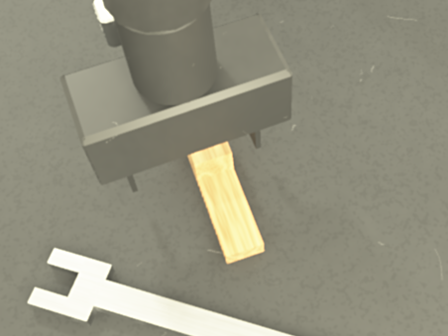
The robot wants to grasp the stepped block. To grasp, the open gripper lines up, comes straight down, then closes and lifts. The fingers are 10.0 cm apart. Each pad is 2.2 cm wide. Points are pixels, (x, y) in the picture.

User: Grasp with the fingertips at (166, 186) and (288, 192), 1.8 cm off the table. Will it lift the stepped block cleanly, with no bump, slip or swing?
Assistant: No.
